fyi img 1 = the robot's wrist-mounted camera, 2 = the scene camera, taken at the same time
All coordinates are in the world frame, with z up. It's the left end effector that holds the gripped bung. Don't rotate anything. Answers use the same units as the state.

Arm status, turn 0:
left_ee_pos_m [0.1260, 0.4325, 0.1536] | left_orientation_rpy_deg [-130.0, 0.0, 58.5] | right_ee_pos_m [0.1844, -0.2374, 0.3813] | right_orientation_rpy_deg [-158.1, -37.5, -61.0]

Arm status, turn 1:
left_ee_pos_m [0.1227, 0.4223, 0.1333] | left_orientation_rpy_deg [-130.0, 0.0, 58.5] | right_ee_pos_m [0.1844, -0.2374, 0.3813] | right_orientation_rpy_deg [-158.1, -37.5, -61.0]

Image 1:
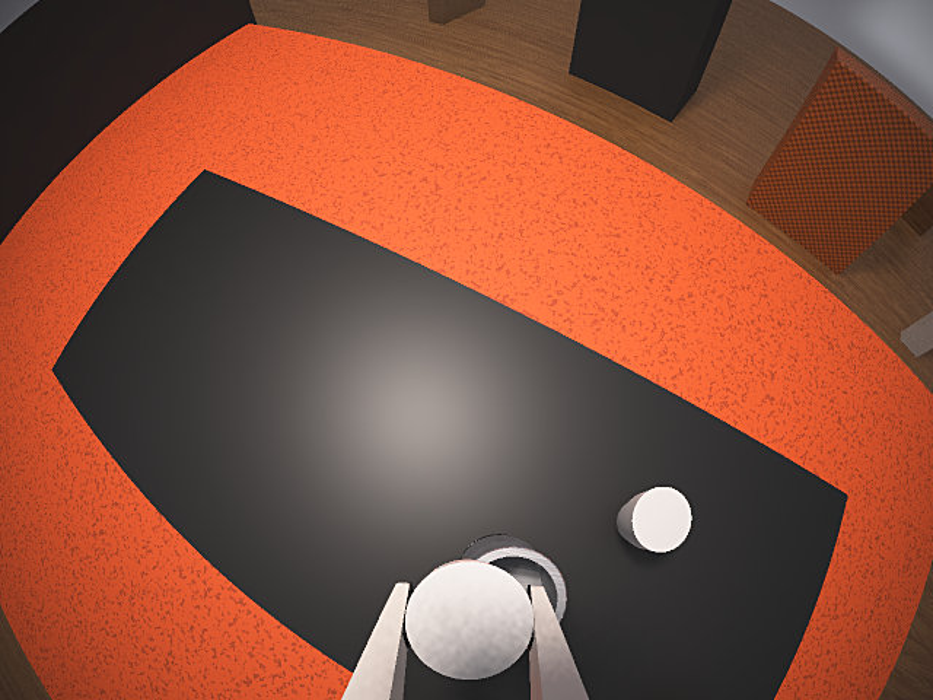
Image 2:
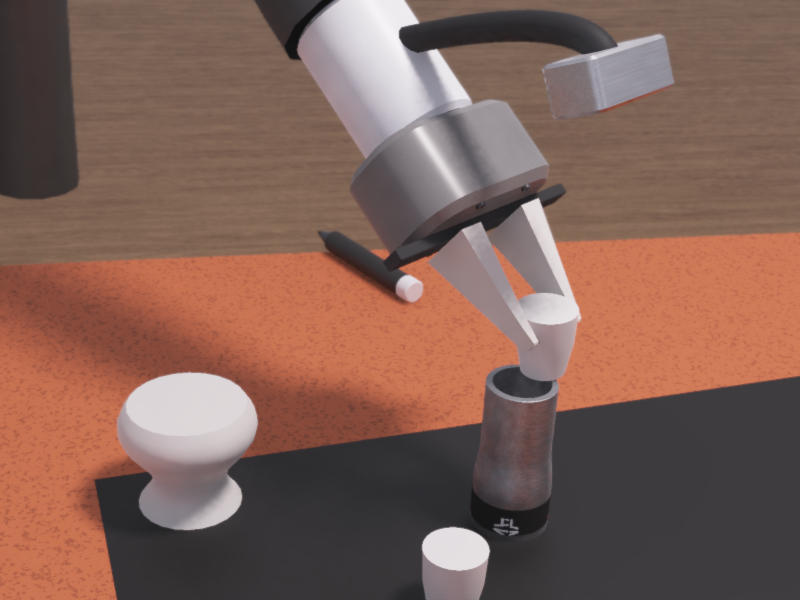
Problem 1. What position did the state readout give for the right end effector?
[0.1844, -0.2374, 0.3813]
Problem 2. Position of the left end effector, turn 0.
[0.1260, 0.4325, 0.1536]
